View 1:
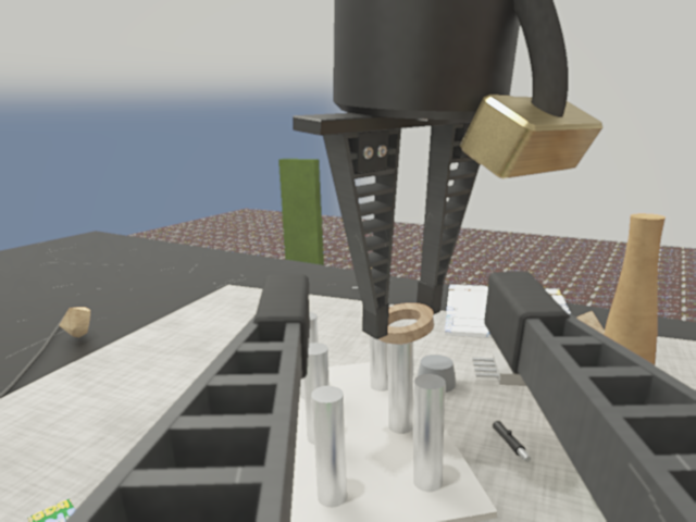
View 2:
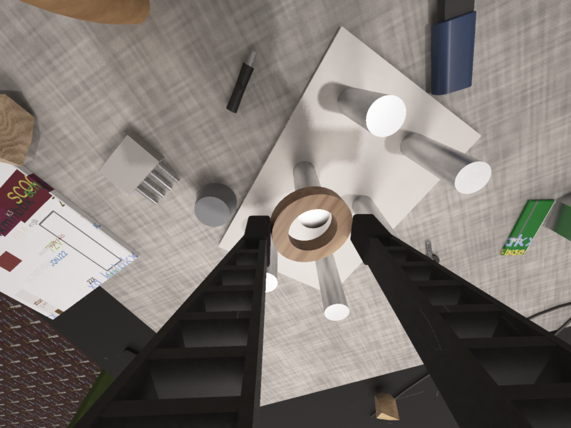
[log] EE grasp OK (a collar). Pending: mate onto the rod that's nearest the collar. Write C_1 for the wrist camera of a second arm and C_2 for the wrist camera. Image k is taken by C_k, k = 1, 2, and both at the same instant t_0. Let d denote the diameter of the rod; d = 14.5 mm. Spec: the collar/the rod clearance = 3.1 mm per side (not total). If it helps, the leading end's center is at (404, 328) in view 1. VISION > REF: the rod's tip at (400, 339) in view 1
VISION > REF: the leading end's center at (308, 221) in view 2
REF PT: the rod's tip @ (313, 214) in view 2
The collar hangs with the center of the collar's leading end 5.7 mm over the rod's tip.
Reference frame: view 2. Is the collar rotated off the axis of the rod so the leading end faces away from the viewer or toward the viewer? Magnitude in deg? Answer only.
Toward, 6°
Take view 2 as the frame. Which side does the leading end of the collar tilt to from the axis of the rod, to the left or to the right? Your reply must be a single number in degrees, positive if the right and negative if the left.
-9
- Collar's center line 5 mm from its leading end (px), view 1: (402, 320)
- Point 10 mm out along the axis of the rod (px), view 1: (400, 322)
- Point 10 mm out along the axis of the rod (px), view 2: (316, 226)
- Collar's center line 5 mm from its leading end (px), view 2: (311, 228)
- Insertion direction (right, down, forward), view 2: [-0.01, -0.49, 0.87]
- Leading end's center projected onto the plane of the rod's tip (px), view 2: (307, 214)
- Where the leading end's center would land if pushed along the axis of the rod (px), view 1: (404, 337)
